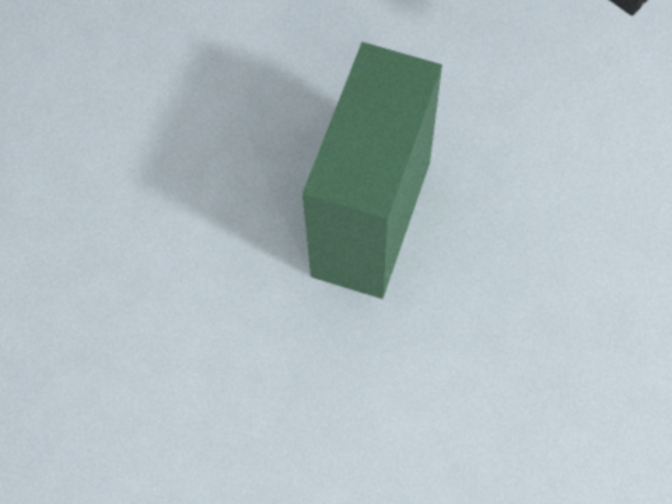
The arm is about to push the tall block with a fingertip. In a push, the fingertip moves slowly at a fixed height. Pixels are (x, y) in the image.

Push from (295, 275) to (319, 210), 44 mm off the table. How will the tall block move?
It slides, and turns clockwise by about 10° (seen from above).

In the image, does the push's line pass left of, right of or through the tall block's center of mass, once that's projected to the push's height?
Left of it

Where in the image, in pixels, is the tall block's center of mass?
(372, 176)

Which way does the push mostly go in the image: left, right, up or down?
up
